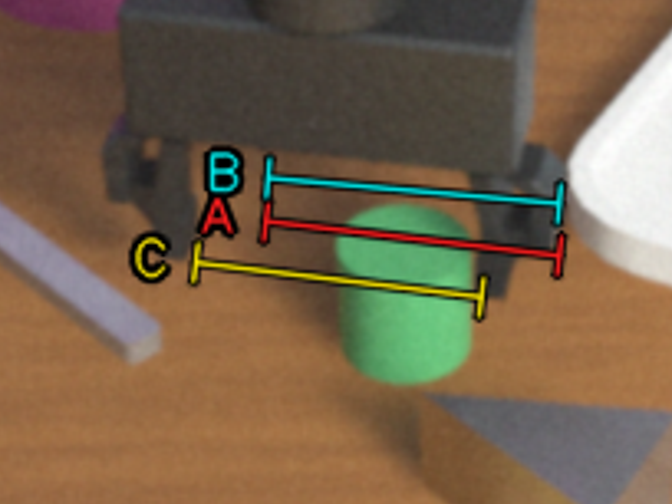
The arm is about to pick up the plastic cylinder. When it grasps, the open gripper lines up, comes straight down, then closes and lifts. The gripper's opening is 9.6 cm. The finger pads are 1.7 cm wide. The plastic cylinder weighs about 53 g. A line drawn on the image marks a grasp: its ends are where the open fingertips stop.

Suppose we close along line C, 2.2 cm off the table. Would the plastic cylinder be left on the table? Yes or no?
No
